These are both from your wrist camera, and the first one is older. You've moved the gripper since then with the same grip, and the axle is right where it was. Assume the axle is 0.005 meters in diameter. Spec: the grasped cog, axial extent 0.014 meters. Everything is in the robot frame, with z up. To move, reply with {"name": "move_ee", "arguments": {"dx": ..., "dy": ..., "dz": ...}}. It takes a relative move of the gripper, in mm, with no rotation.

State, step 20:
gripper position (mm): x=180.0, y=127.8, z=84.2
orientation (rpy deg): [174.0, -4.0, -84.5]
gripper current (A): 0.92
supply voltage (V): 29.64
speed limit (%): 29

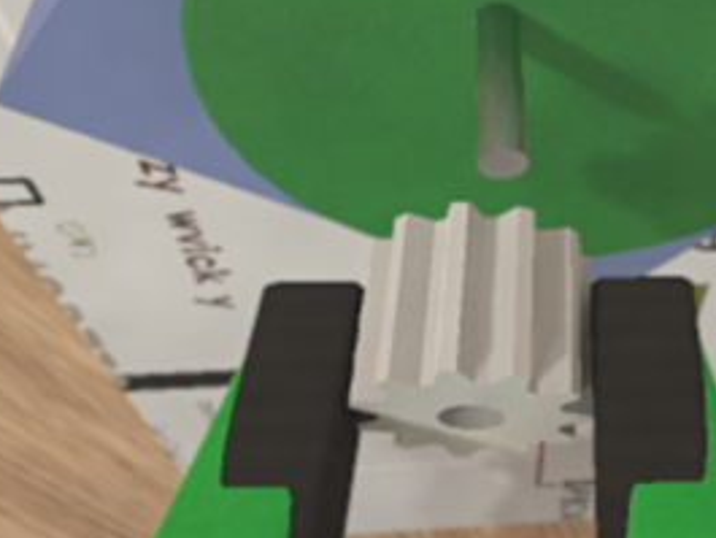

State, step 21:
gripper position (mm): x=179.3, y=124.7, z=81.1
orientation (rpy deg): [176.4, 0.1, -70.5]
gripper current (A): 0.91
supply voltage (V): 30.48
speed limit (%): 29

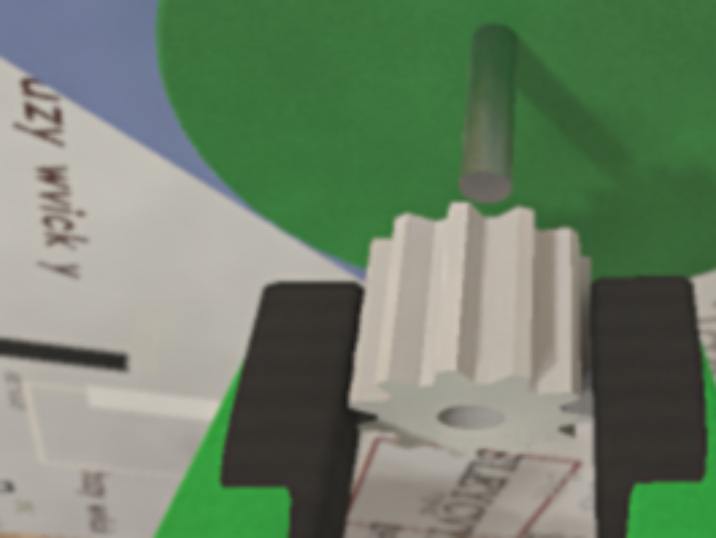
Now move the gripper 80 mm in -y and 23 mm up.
{"name": "move_ee", "arguments": {"dx": 0.0, "dy": -80.0, "dz": 23.0}}
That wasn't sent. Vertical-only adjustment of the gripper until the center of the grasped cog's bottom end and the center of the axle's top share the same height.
{"name": "move_ee", "arguments": {"dx": 0.0, "dy": 0.0, "dz": -8.0}}
